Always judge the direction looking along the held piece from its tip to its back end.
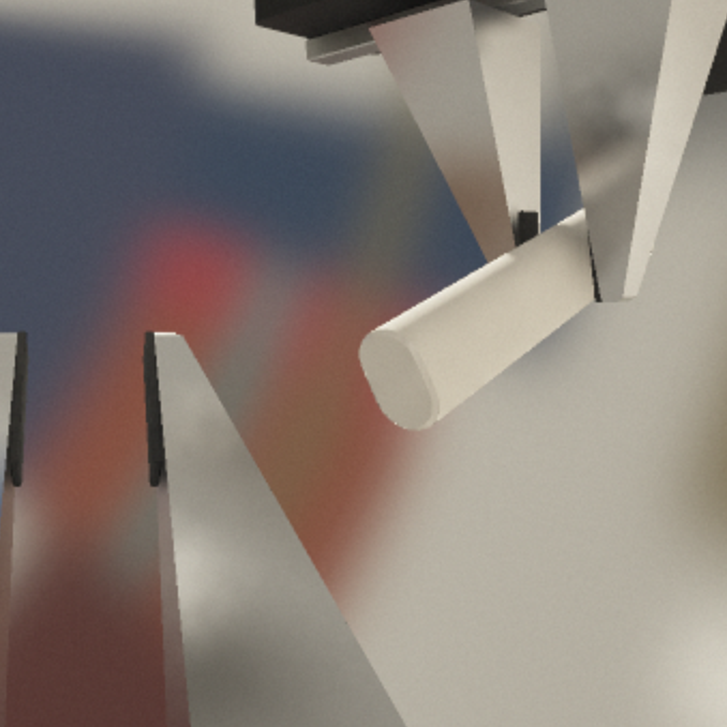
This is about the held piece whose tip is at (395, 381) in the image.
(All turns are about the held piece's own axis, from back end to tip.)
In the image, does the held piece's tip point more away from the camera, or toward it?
Toward
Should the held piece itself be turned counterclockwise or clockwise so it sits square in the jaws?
Clockwise
